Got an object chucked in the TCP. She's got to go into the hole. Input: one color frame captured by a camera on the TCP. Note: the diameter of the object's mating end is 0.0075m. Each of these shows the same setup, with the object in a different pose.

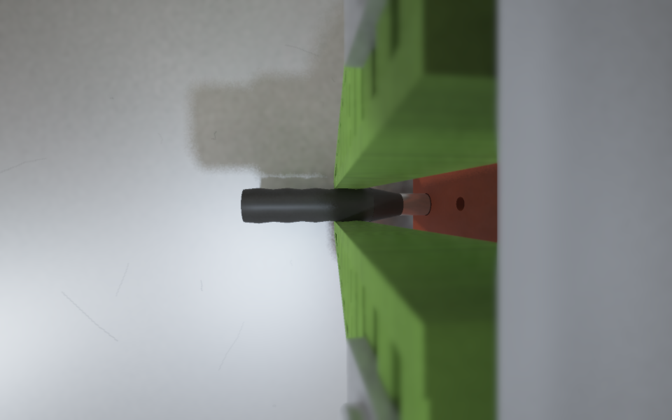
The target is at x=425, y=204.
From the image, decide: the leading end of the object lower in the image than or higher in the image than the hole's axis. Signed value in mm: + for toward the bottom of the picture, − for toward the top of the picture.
0.0

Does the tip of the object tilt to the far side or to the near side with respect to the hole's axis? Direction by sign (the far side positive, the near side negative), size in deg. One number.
0
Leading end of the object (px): x=425, y=204

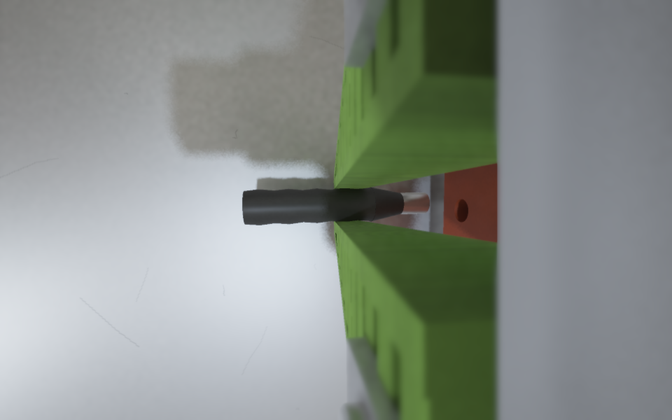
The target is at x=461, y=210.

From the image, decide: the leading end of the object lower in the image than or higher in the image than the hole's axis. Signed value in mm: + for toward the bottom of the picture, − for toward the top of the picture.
-2.8

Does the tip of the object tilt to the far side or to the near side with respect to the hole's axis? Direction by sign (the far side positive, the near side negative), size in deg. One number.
2
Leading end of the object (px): x=424, y=202

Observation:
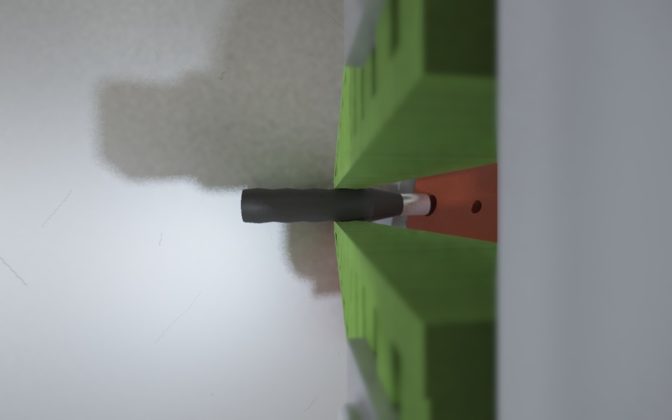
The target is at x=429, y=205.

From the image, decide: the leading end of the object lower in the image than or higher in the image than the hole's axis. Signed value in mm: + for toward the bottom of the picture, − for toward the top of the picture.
0.0

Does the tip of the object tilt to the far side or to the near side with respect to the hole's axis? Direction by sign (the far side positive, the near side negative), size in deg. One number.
-9
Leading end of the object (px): x=425, y=204

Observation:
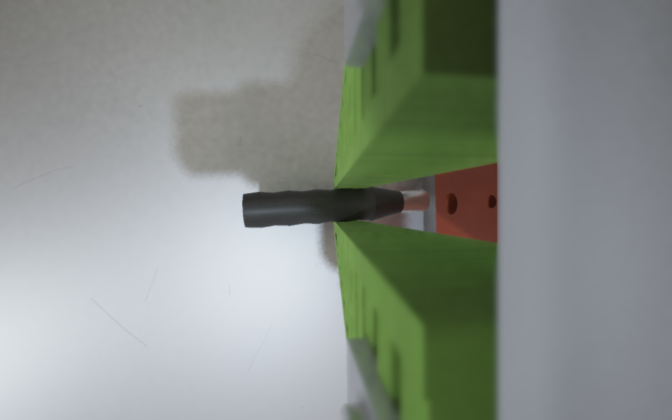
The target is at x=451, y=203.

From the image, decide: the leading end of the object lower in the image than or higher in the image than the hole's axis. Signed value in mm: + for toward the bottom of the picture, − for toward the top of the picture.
-1.4

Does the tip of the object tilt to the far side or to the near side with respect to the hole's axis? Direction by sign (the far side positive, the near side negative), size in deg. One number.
2
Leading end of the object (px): x=424, y=200

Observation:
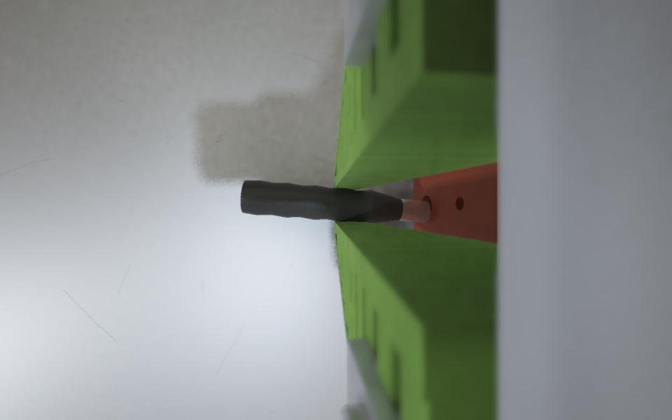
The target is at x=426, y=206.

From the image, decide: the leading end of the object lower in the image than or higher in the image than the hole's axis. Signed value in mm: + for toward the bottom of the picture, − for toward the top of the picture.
1.9

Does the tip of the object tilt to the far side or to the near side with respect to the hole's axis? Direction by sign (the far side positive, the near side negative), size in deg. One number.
-1
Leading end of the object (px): x=425, y=211

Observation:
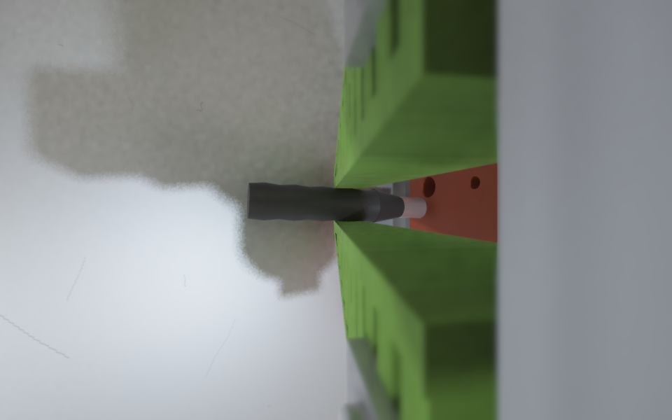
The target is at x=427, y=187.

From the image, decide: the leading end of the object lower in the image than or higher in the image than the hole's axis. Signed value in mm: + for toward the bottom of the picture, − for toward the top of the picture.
7.8

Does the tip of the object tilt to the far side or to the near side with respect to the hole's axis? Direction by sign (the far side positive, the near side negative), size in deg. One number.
-2
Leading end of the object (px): x=420, y=208

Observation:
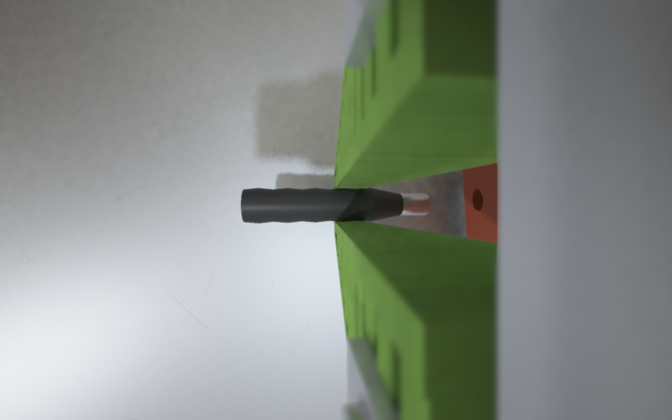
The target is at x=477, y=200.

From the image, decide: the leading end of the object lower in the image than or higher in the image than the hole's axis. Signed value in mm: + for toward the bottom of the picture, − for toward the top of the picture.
0.1

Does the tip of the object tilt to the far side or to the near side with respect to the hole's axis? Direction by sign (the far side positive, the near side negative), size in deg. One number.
10
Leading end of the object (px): x=425, y=204

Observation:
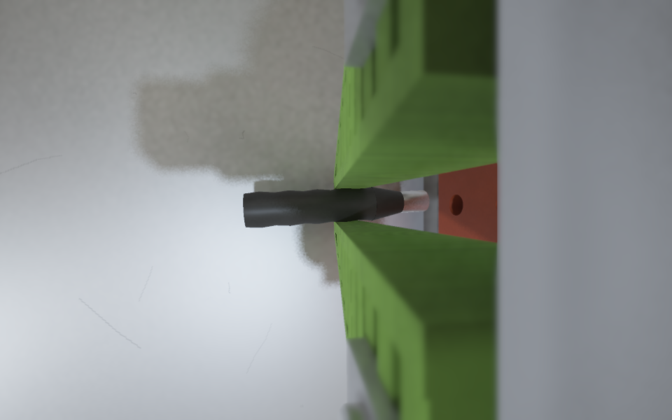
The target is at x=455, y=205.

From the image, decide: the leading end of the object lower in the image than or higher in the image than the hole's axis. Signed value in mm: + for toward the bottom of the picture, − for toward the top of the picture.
-1.6

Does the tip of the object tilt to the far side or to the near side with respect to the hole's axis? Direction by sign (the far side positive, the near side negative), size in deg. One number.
0
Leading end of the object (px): x=423, y=200
